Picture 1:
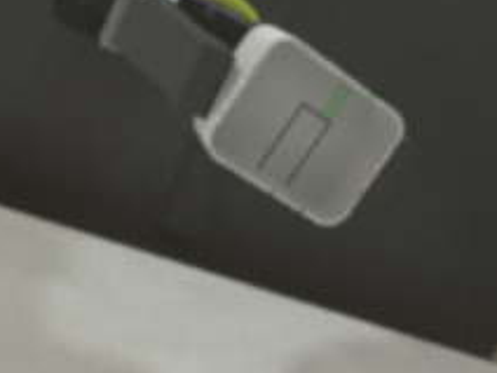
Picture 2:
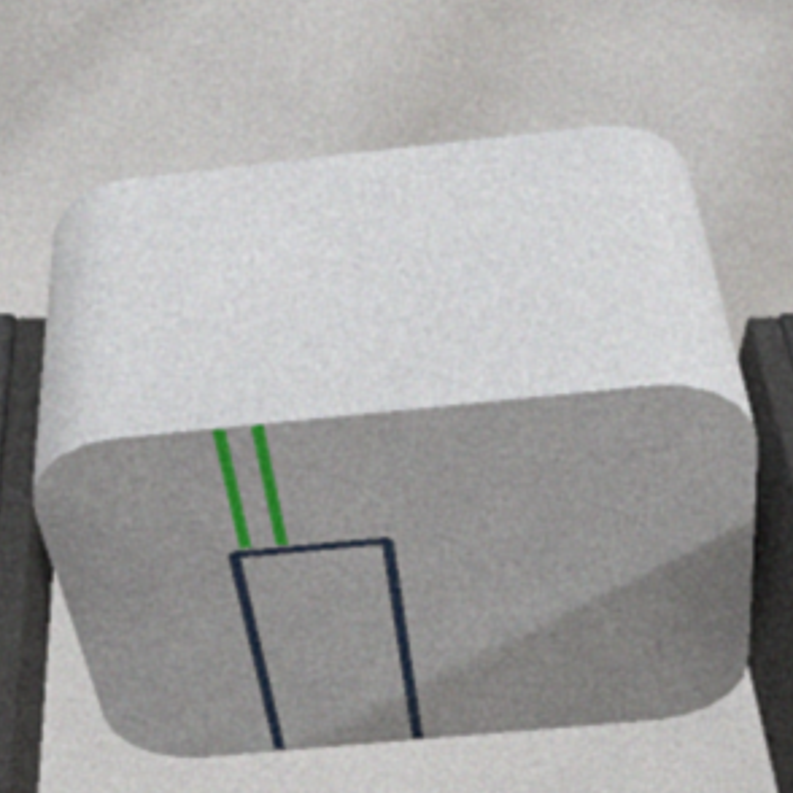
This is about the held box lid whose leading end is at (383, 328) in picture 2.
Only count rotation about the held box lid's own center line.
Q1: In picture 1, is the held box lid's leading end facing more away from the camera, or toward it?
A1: Toward

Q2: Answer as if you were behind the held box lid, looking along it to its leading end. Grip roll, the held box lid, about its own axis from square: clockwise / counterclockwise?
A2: Counterclockwise

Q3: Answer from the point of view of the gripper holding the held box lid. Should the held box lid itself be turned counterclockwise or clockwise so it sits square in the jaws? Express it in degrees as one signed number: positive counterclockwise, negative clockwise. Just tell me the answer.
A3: -9
